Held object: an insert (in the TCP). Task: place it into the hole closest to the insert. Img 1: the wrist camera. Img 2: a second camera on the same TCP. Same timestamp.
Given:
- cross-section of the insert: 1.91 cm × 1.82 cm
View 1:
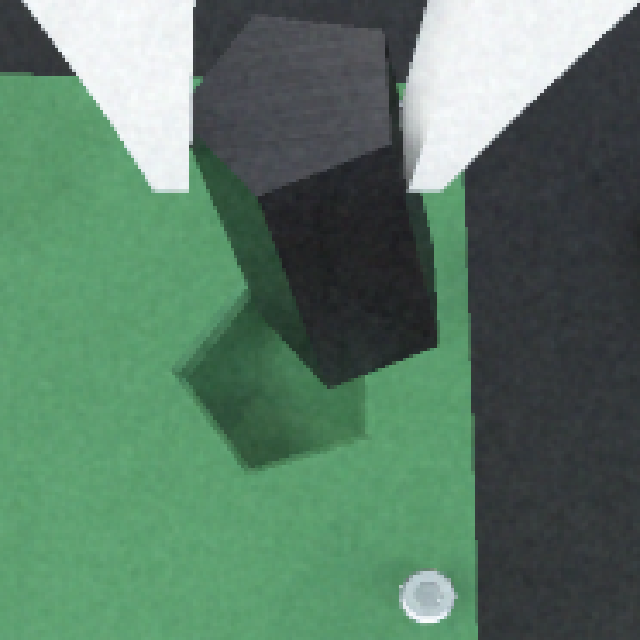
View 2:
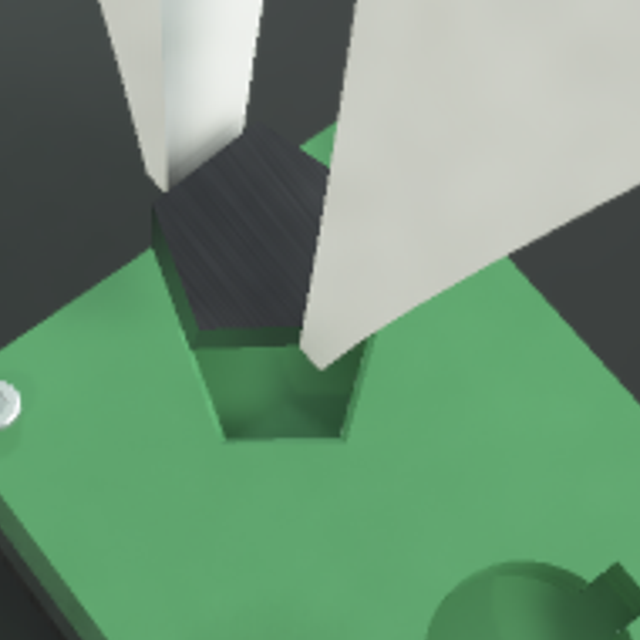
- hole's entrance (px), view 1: (283, 371)
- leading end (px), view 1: (356, 302)
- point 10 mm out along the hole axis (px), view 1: (288, 344)
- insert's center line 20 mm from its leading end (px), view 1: (322, 194)
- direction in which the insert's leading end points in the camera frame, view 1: [0.23, 0.52, 0.82]
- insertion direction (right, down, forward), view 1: [-0.01, 0.36, 0.93]
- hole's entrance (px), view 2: (280, 362)
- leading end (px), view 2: (241, 272)
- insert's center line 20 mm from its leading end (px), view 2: (252, 253)
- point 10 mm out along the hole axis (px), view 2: (286, 331)
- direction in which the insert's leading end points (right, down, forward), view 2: [-0.01, 0.06, 1.00]
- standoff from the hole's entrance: 17.8 mm
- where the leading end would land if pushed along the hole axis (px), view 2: (233, 332)
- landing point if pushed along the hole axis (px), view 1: (340, 354)
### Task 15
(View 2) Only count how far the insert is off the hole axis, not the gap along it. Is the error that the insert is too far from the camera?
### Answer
Yes
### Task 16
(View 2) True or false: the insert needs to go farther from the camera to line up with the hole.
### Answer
False
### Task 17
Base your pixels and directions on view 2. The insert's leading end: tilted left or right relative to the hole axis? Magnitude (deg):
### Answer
3° left
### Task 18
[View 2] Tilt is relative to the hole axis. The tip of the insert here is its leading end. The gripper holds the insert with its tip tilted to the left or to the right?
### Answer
The tip is tilted to the left.
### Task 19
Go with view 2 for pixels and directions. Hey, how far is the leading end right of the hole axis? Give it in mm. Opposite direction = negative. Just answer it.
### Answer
-6.1
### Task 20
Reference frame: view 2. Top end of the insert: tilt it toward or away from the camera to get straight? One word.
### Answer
away
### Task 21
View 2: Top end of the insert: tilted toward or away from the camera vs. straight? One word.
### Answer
toward
